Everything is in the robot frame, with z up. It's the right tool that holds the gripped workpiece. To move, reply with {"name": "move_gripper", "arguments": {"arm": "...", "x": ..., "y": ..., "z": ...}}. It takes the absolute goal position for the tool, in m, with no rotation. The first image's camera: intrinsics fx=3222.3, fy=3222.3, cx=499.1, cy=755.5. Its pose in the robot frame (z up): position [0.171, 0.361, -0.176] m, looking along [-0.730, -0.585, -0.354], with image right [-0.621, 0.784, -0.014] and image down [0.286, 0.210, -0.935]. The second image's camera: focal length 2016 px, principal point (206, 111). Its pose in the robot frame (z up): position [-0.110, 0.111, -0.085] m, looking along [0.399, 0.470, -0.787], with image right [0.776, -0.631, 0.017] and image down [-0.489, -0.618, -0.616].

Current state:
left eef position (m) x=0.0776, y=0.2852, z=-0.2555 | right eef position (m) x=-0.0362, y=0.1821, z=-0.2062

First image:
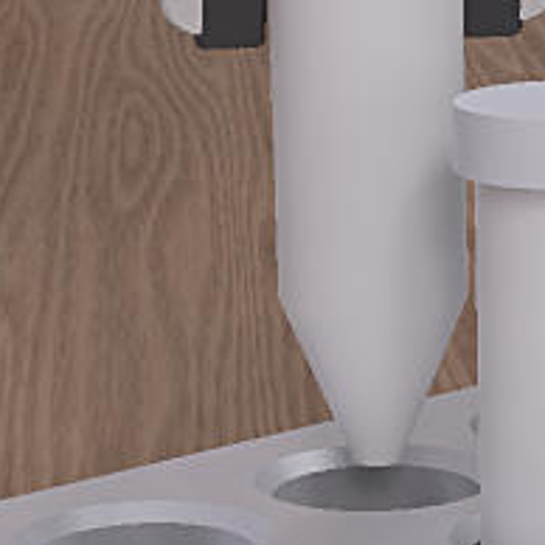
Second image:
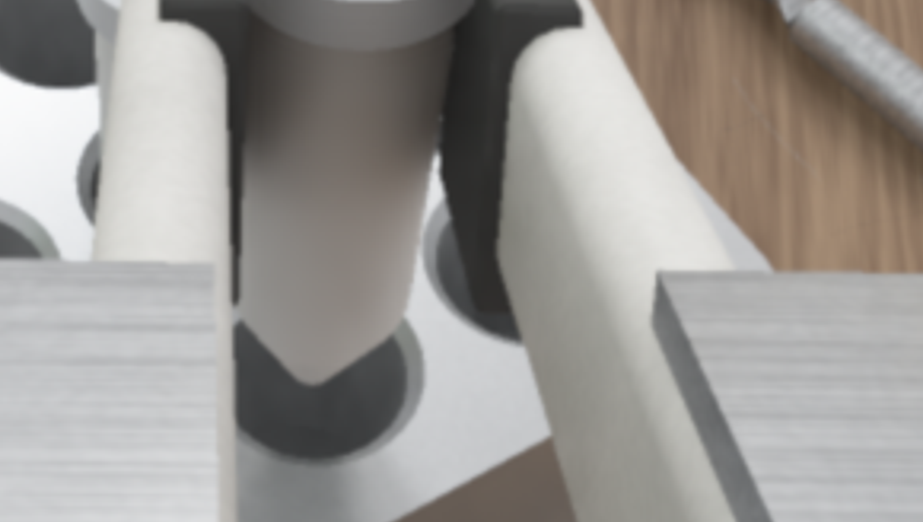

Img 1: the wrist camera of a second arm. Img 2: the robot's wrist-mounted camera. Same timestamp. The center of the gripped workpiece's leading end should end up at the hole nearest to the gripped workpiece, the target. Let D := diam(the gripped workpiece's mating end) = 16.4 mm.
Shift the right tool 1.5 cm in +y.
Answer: {"name": "move_gripper", "arguments": {"arm": "right", "x": -0.0362, "y": 0.1971, "z": -0.2062}}
